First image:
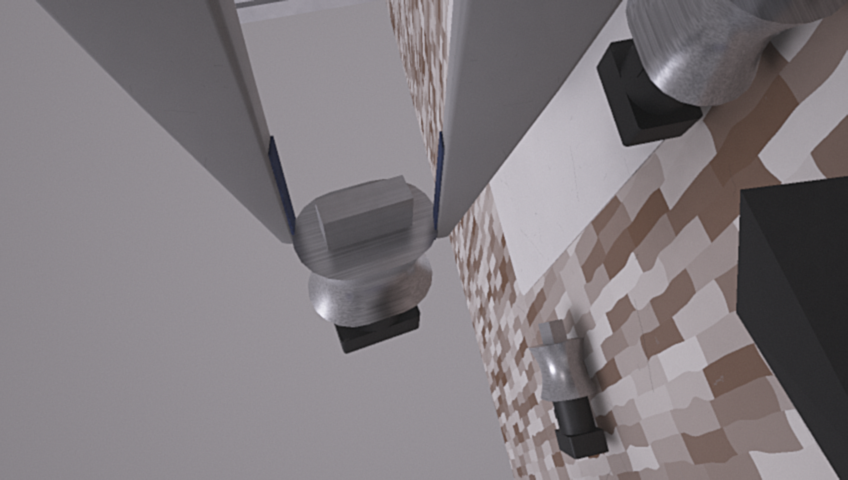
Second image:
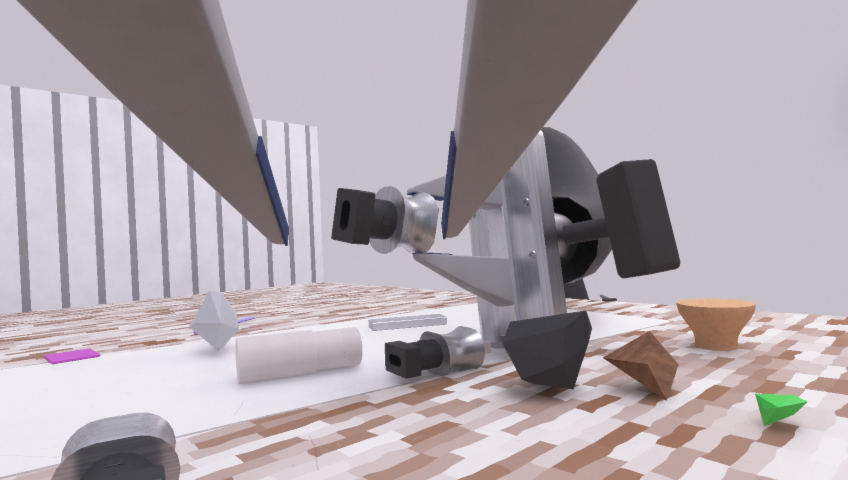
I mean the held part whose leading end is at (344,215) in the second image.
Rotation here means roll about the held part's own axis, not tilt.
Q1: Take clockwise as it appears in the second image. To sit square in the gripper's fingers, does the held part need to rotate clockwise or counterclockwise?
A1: counterclockwise

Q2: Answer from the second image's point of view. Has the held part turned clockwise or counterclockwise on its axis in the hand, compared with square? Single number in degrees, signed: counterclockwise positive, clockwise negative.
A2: -18

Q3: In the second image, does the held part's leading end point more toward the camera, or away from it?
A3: toward
